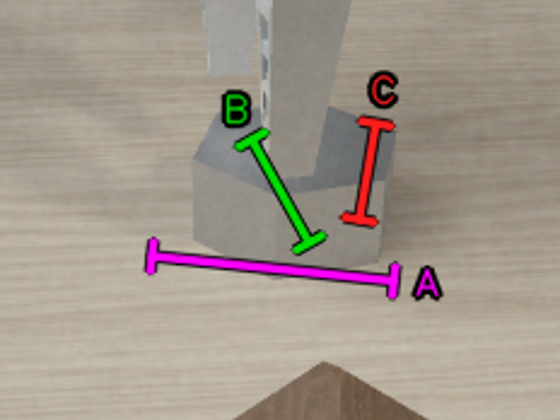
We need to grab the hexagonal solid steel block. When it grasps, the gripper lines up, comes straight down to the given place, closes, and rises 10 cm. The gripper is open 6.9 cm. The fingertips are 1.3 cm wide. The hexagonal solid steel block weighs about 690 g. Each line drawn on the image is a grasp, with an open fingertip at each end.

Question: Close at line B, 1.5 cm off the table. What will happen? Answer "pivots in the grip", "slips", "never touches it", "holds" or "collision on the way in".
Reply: holds
